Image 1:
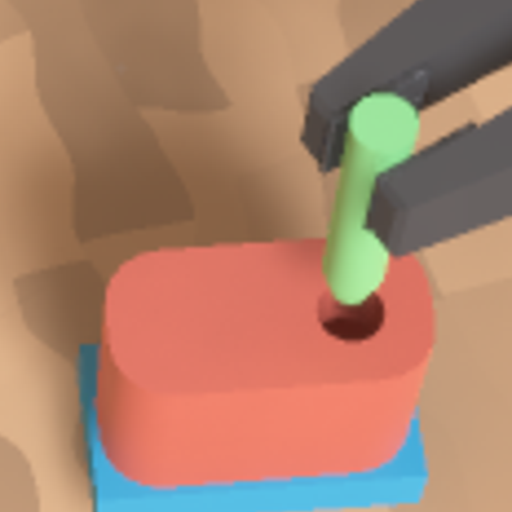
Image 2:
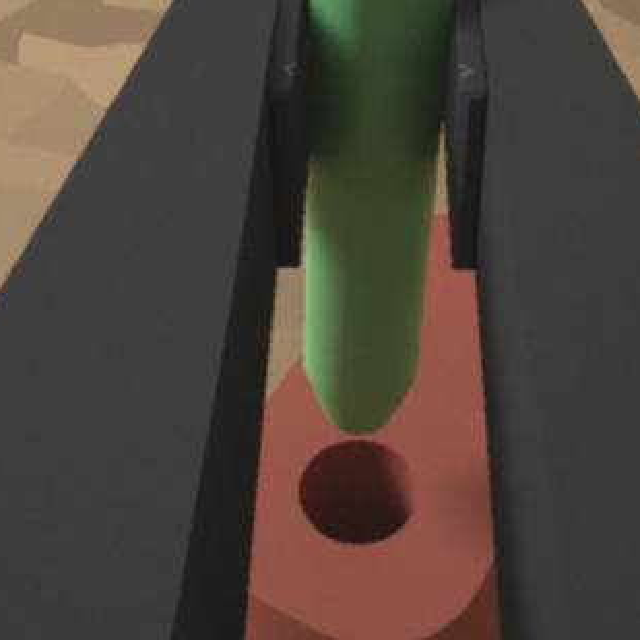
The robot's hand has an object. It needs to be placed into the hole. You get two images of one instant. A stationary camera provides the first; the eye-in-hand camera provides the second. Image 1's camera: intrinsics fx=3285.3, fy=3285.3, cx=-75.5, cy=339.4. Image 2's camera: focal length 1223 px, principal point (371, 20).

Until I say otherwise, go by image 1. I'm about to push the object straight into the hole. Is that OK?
Not yet. Shift the object 1 mm to the right and 1 mm away from the viewer. Then guide it straight in.
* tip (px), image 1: (349, 286)
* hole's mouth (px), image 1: (350, 311)
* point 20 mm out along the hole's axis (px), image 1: (364, 254)
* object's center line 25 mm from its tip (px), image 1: (366, 208)
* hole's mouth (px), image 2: (358, 490)
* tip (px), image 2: (359, 405)
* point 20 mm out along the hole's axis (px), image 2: (361, 353)
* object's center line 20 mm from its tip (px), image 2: (367, 254)
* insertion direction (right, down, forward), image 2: [-0.02, 0.82, 0.57]
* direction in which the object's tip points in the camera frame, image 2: [-0.04, 0.82, 0.58]
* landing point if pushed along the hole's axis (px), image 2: (357, 474)
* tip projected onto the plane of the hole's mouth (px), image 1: (342, 316)
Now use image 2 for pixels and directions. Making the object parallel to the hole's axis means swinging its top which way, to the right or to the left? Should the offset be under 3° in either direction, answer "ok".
ok
